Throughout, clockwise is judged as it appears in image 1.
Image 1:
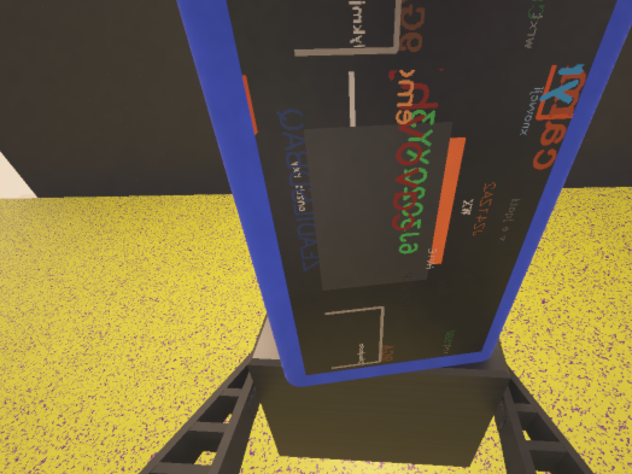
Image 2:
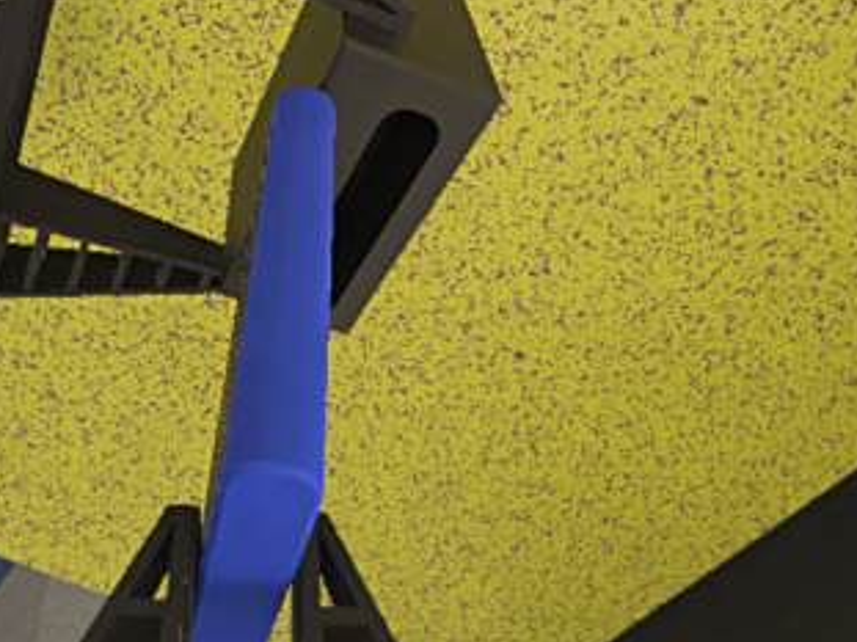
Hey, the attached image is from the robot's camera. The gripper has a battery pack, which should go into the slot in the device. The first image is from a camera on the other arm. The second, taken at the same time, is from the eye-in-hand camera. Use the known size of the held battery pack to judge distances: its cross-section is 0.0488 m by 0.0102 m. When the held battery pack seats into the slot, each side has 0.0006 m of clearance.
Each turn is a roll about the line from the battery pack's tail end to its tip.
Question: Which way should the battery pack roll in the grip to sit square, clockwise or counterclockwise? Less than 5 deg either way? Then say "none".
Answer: Counterclockwise
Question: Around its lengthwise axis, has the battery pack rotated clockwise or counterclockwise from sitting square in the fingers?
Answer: Clockwise
